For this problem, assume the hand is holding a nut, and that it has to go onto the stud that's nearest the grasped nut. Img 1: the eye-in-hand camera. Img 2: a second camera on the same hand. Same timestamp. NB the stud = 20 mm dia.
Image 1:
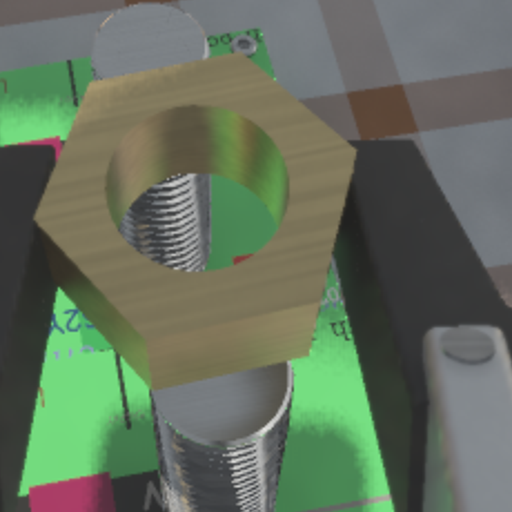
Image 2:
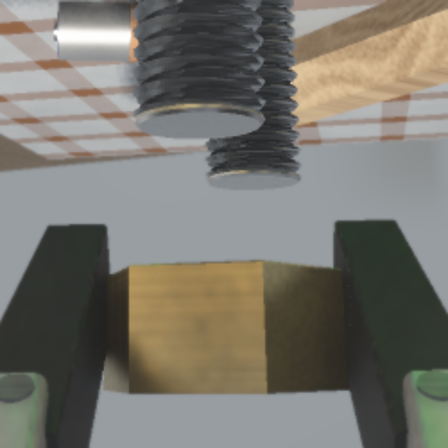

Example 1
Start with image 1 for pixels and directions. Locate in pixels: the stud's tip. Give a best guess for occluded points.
(220, 371)

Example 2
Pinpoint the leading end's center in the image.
(198, 247)

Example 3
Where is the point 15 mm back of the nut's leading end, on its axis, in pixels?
(197, 192)

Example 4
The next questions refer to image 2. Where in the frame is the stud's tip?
(199, 126)

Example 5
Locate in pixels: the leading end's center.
(220, 272)

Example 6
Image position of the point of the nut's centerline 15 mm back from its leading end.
(222, 376)

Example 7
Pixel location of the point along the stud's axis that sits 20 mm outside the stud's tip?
(202, 262)

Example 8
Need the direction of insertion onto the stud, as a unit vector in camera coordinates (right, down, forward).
[-0.01, -0.97, 0.24]

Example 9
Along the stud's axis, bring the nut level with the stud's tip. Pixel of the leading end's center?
(217, 137)

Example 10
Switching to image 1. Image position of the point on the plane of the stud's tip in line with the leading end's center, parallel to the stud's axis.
(200, 314)

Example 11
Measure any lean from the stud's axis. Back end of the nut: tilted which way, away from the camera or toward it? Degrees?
Toward the camera, 2°

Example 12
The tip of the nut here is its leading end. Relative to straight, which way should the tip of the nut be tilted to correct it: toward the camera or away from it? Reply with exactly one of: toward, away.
toward

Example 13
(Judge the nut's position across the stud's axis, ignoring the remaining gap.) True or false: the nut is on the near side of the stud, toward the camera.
False
